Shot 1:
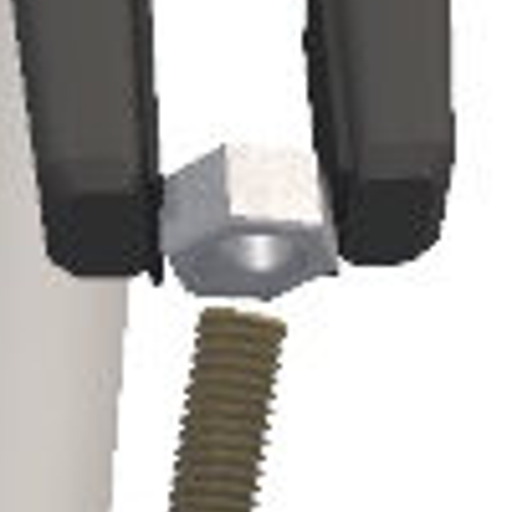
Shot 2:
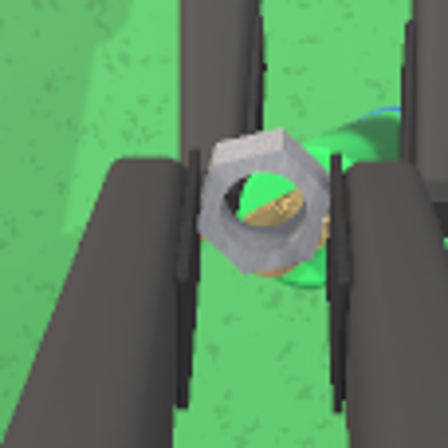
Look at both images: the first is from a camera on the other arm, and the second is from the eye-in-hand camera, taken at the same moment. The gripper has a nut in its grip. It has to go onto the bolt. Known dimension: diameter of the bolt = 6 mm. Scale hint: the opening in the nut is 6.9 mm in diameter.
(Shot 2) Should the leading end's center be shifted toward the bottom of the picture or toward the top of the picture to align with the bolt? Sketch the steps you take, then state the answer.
Leading end at (264, 187), bolt at (267, 243)
Gap along the axis ≈ 2.4 mm
Pushed straight on, it lands at (270, 184)
Its miss has a component of 58.7 px toward the top of the picture
Scale that way ≈ 12.08 px/mm
Offset = 58.7 / 12.08 = 4.9 mm
=> down
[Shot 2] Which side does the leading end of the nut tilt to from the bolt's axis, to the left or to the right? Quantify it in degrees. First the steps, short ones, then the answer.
Leading end at (264, 187)
10 mm back along its center line: (263, 239)
If it were straight, that would be at (235, 201)
The difference has a component of 25.8 px to the right
At about 12.87 px/mm, that's 25.8 / 12.87 = 2.0 mm
Its rear end leans asin(2.0 / 10) = 12° that way, so its leading end points to the left
=> left, 12°
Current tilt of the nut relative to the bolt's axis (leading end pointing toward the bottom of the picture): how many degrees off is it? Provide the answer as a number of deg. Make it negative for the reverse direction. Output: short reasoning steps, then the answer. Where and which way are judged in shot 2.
Leading end at (264, 187)
10 mm back along its center line: (263, 239)
If it were straight, that would be at (235, 201)
The difference has a component of 37.6 px toward the bottom of the picture
At about 13.25 px/mm, that's 37.6 / 13.25 = 2.8 mm
Its rear end leans asin(2.8 / 10) = 16° that way, so its leading end points toward the top of the picture
=> -16
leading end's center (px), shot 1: (251, 263)
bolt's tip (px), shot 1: (243, 318)
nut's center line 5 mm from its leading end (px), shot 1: (246, 190)
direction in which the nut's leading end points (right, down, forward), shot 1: [0.05, 0.94, -0.33]
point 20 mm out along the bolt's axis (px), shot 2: (207, 282)
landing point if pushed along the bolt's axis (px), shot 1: (245, 302)
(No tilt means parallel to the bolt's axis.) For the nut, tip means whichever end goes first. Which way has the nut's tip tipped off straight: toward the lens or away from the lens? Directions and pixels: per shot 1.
Toward the lens, by 16°.
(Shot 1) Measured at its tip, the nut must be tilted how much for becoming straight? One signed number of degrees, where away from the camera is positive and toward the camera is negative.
+16°
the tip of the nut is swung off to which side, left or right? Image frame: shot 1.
right
